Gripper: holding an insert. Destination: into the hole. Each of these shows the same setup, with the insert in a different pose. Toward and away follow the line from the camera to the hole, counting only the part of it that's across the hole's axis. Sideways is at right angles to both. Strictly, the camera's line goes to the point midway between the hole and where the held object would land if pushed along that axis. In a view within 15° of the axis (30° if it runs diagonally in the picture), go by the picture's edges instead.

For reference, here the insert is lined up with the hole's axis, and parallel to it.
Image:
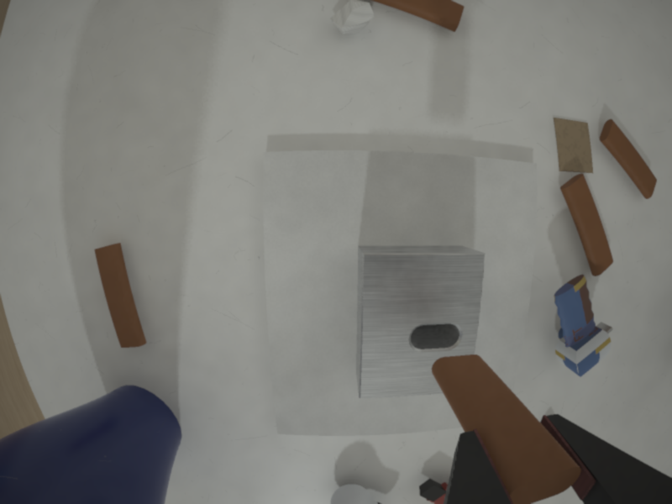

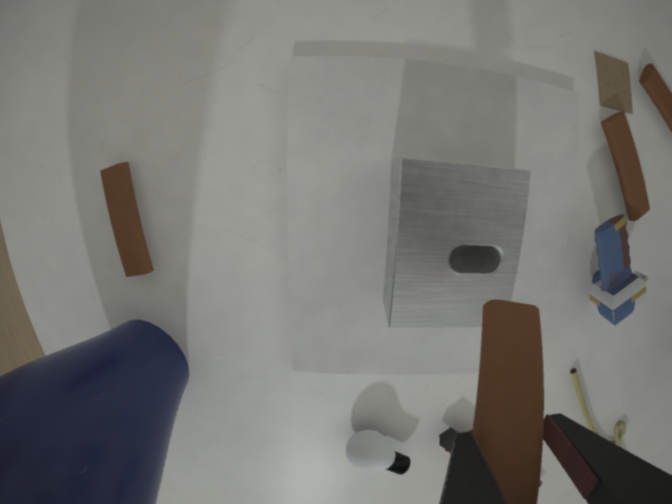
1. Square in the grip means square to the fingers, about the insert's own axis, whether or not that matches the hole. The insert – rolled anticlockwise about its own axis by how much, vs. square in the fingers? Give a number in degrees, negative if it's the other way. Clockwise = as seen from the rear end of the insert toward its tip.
5.5
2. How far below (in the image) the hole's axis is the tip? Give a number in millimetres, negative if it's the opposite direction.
7.4
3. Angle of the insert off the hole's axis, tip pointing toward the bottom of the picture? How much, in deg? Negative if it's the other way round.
-27.1
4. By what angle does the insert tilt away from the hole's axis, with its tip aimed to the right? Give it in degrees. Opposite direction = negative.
15.6
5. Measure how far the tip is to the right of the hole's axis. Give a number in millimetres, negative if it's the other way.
2.9
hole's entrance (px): (476, 260)
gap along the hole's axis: 27.5 mm

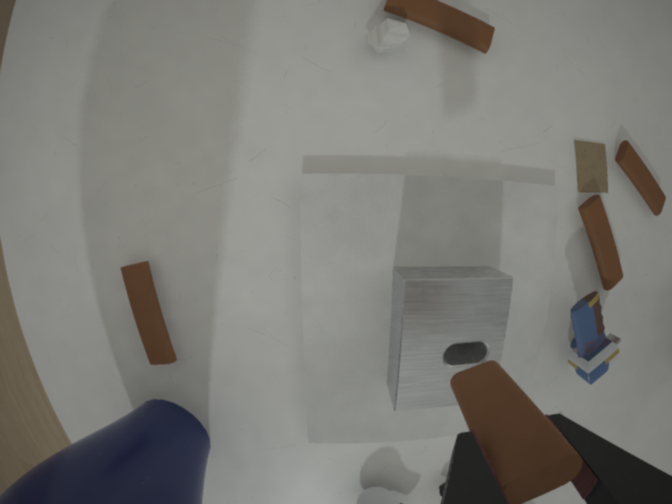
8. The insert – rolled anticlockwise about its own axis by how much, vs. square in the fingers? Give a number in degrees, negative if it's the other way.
19.4
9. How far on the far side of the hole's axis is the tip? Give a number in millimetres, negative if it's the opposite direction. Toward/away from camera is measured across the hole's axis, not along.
-11.7
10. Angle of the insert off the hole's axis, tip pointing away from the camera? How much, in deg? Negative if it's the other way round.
11.7
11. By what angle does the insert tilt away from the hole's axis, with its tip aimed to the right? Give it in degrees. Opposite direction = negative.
1.7
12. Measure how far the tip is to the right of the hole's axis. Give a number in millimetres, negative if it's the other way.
-2.7
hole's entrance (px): (466, 354)
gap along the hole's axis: 30.9 mm

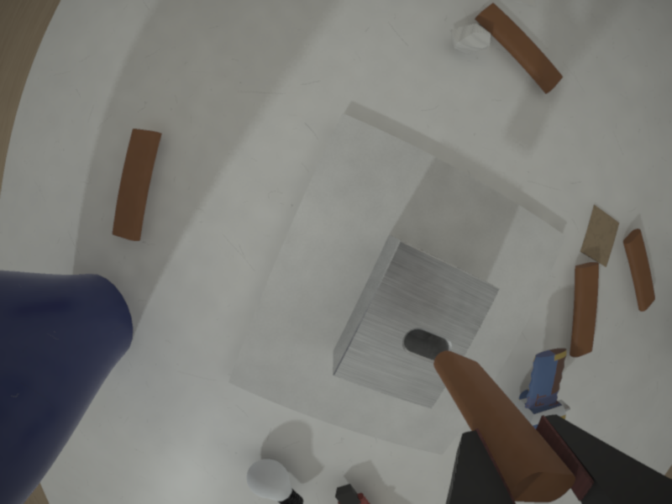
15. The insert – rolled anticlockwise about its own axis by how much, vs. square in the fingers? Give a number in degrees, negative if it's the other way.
-25.4
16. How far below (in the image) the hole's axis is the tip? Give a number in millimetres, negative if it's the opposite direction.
-4.9
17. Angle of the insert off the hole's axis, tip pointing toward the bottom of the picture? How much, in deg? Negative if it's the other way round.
0.0
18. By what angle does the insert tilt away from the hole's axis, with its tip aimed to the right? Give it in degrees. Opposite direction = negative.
0.0
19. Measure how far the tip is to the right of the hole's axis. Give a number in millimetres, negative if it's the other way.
2.5
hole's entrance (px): (427, 346)
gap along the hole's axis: 29.4 mm

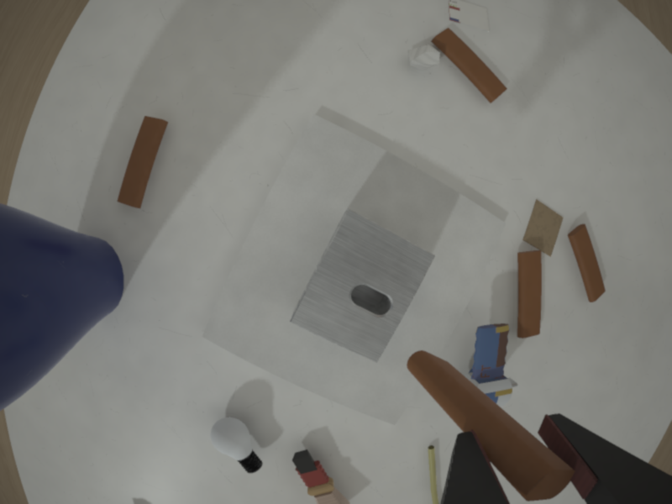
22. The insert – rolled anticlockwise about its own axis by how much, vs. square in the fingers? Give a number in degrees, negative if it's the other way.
-31.6
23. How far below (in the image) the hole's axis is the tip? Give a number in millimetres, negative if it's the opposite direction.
10.1
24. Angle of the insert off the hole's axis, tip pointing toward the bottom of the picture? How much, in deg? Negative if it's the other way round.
-6.0
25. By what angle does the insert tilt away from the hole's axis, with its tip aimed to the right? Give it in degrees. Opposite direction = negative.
-10.7
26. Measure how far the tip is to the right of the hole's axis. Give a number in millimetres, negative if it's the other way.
11.0
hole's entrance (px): (371, 300)
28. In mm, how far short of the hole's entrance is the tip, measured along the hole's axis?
Can't tell exactly when looking along the axis: about 56 to 73 mm. A side view would help.

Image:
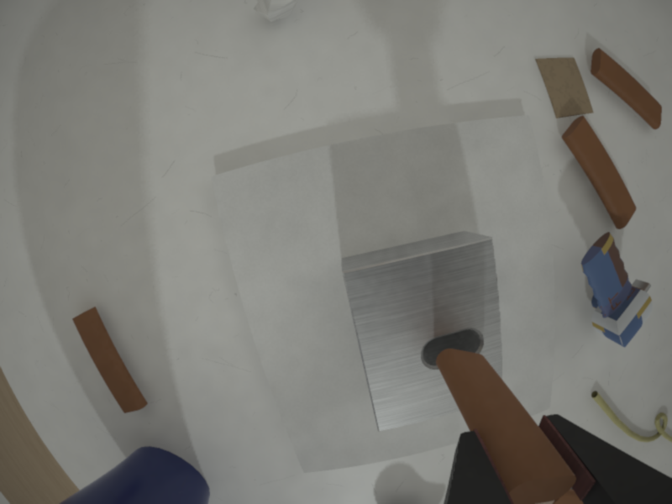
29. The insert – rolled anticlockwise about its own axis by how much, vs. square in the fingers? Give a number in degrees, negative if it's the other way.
-14.5
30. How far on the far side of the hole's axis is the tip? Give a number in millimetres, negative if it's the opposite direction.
4.2
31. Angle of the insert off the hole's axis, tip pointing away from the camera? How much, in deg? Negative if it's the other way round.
-0.8
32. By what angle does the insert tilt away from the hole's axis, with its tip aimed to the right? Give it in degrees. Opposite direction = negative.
2.1
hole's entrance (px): (453, 349)
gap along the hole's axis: 3.4 mm
